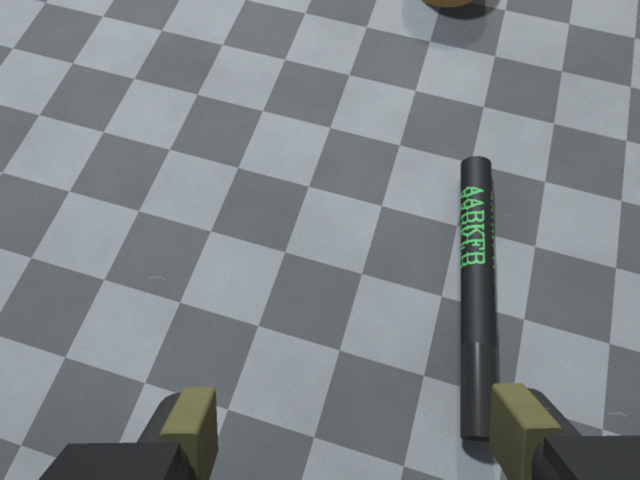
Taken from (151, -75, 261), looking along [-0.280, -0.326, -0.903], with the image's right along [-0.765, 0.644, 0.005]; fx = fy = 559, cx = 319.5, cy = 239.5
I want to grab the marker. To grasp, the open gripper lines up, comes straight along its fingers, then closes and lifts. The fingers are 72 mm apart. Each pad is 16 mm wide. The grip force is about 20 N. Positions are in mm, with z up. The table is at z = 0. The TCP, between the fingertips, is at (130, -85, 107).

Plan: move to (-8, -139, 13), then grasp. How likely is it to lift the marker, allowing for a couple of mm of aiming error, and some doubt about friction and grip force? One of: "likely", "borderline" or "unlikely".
borderline

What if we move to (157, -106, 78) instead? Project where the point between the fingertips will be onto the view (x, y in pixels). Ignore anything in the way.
(238, 434)

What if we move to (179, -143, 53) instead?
(139, 401)
